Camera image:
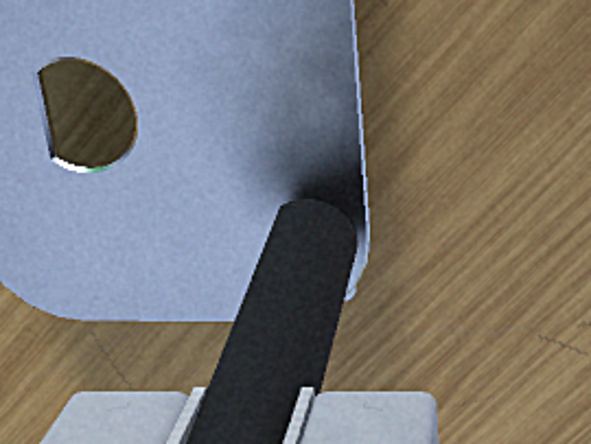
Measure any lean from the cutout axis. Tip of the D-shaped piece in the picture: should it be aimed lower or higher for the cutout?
lower

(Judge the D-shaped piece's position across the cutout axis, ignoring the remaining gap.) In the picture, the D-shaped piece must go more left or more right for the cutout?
More left

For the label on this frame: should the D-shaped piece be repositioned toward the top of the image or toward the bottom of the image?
Top

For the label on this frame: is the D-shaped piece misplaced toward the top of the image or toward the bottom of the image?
Bottom
